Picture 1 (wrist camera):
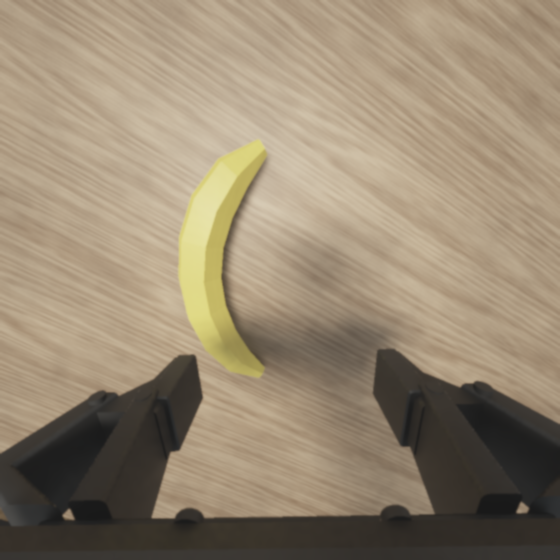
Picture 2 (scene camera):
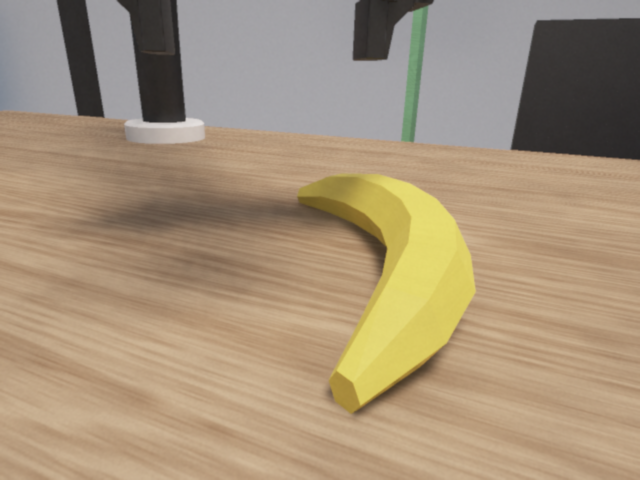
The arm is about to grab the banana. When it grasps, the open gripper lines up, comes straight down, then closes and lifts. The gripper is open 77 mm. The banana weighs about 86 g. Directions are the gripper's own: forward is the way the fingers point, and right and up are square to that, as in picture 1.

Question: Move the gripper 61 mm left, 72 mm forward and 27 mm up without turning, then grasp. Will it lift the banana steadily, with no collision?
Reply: Yes.

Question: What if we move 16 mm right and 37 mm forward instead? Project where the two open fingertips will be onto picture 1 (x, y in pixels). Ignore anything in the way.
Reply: (248, 332) and (373, 328)

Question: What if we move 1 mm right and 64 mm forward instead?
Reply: (234, 314) and (337, 311)
